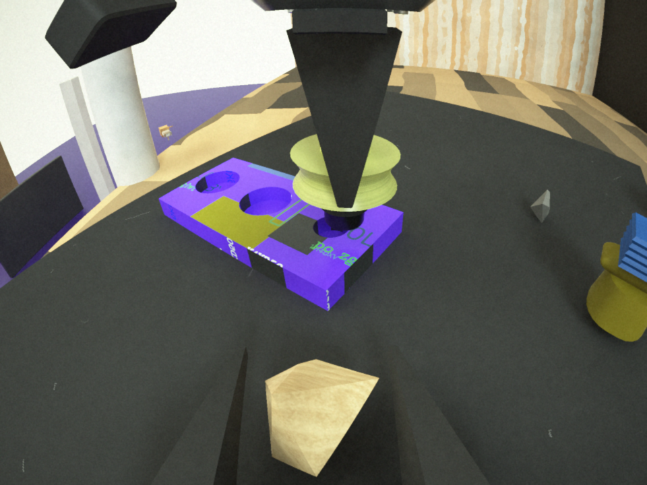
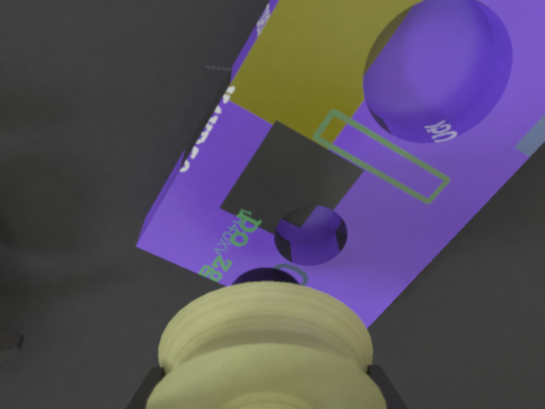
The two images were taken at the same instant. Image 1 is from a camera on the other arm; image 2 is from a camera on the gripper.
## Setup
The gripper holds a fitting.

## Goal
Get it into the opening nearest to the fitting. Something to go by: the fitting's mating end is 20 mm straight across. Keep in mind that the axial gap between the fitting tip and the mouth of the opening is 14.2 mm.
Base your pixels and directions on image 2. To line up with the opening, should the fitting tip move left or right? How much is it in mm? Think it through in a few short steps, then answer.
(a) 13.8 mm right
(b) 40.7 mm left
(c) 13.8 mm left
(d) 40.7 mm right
Tip at (265, 294), opening at (310, 236)
Gap along the axis ≈ 14.2 mm
Pushed straight in, it lands at (264, 261)
Its miss has a component of 48.6 px left
Scale that way ≈ 3.53 px/mm
Offset = 48.6 / 3.53 = 13.8 mm
Answer: a
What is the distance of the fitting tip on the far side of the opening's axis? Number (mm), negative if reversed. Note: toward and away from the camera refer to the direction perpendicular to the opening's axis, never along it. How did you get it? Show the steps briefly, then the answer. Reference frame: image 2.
Image 2: tip at (265, 294), opening at (310, 236)
Image 1: tip at (344, 219), opening at (331, 226)
Let g be the gap along the axis, d the offset away from image 2's camera, and s the offset to the right in image 2
s ≈ -13.8 mm
In image 2 it looks 13.1 mm out along the axis: 0.58 g + 0.81 d + 0.07 s = 13.1
In image 1 it looks 3.3 mm out along the axis: 0.81 g - 0.02 d + 0.59 s = 3.3
Solving: g = 14.3 mm, d = 7.1 mm
Answer: +7.1
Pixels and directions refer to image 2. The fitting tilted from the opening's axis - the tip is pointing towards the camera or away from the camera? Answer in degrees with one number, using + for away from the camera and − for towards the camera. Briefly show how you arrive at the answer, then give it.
Tip at (265, 294)
30 mm back along its center line: (266, 392)
If it were straight, that would be at (268, 388)
The difference has a component of 3.7 px away from the camera
At about 3.11 px/mm, that's 3.7 / 3.11 = 1.2 mm
Its tail end leans asin(1.2 / 30) = 2° that way, so its tip points towards the camera
Answer: -2
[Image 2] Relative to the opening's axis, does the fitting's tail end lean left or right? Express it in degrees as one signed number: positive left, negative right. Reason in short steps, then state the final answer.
Tip at (265, 294)
30 mm back along its center line: (266, 392)
If it were straight, that would be at (268, 388)
The difference has a component of 3.1 px left
At about 4.66 px/mm, that's 3.1 / 4.66 = 0.7 mm
Its tail end leans asin(0.7 / 30) = 1° that way, so its tip points right
Answer: +1
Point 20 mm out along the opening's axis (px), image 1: (329, 195)
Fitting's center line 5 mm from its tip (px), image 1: (344, 211)
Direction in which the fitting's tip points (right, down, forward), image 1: [0.02, 0.76, 0.65]
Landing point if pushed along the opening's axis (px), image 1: (344, 241)
